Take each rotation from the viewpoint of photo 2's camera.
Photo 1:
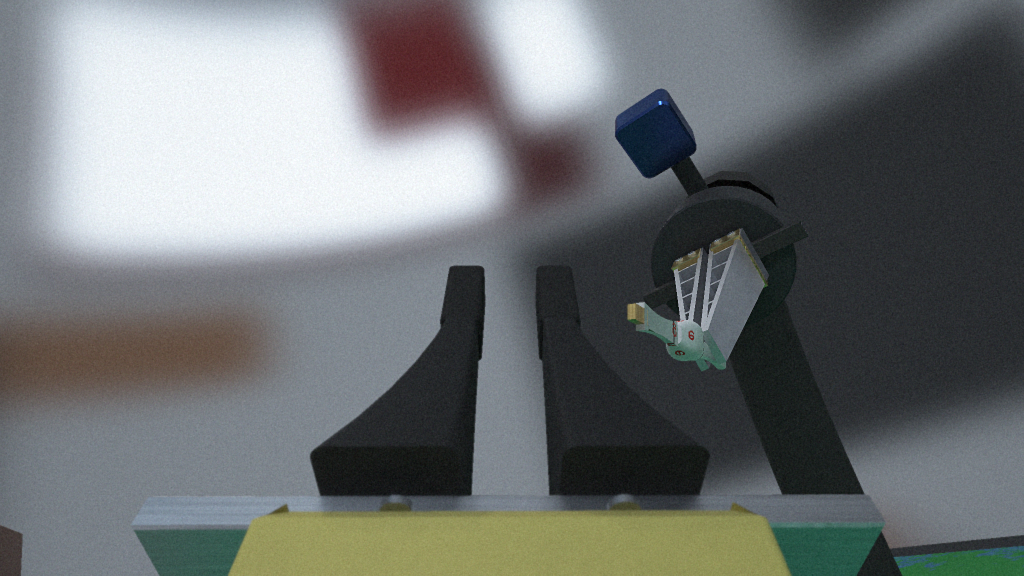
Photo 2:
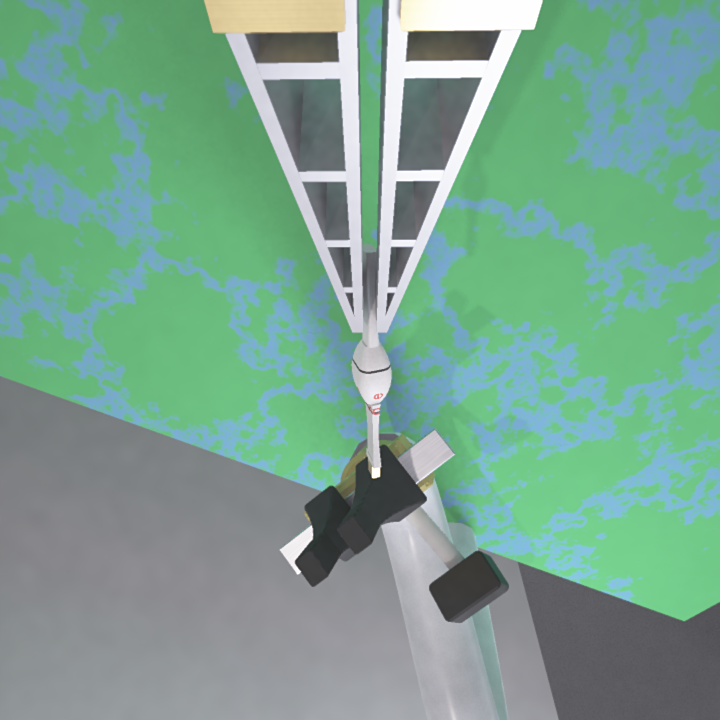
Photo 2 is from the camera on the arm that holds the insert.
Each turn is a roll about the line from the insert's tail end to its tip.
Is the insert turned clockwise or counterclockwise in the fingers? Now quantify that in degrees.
counterclockwise, 19 deg

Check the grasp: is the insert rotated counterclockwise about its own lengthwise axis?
yes

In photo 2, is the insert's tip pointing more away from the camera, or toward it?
away
